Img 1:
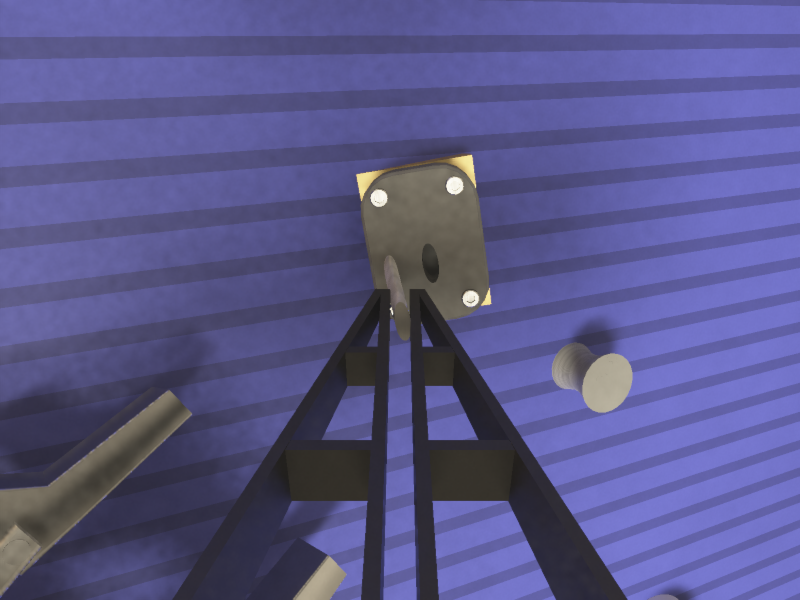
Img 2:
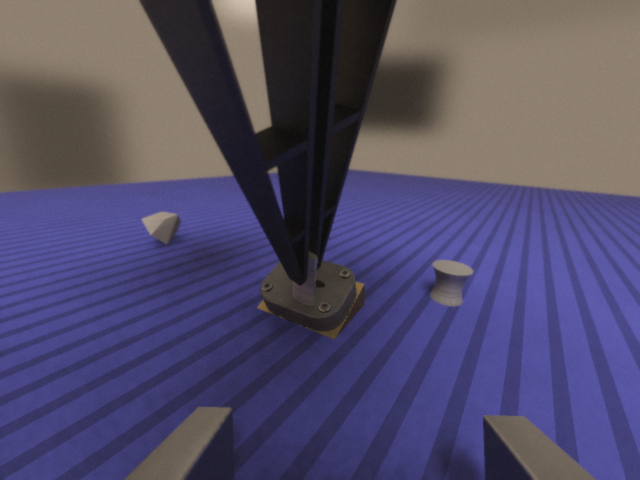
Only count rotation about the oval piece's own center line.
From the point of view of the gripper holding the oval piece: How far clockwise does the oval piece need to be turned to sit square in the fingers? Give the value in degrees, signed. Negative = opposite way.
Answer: +8

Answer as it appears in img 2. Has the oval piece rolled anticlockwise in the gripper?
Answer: Yes
